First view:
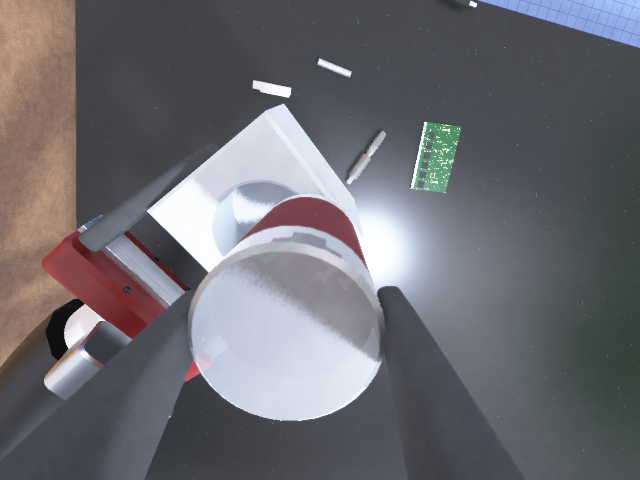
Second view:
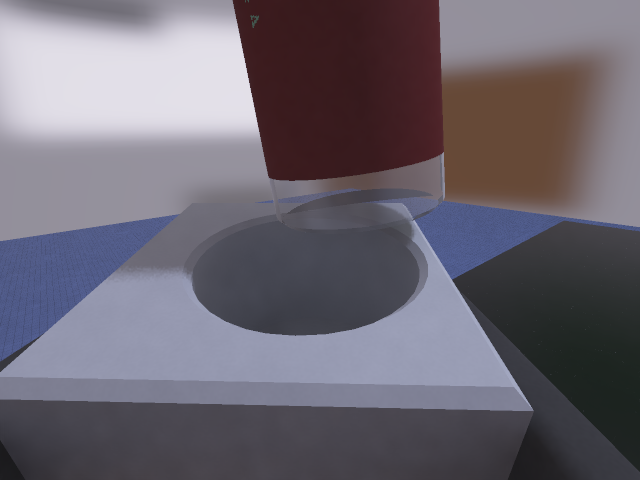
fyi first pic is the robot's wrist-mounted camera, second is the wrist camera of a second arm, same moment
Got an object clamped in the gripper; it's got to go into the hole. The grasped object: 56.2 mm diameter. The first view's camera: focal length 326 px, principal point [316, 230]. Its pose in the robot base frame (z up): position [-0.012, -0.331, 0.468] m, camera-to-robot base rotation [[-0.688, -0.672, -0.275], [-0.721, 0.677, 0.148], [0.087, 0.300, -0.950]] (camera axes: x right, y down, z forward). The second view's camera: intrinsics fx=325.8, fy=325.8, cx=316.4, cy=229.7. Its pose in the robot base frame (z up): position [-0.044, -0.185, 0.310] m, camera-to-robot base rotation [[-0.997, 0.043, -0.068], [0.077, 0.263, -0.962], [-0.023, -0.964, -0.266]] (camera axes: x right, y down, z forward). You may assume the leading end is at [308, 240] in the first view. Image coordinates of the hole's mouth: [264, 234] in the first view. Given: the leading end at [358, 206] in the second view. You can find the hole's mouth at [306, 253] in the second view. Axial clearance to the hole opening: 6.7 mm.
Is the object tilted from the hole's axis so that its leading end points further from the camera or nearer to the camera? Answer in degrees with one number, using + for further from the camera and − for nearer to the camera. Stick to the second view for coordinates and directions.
-5.5
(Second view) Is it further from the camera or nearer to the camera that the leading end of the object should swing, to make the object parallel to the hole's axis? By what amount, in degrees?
5.5° further
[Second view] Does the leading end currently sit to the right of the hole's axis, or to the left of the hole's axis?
Right
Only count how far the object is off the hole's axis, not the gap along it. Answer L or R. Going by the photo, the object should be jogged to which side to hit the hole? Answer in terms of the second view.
L
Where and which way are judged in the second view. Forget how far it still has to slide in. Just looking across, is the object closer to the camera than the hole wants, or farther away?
farther away
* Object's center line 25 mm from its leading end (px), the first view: [305, 253]
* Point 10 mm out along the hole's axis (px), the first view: [261, 242]
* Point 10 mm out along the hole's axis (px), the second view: [305, 222]
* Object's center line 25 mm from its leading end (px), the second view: [349, 132]
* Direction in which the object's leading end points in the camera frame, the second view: [0.15, 0.94, 0.31]
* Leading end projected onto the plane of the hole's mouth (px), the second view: [357, 224]
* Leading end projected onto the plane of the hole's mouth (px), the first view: [308, 236]
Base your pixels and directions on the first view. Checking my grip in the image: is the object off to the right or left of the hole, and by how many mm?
Right, 26.3 mm
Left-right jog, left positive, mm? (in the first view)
26.3 mm
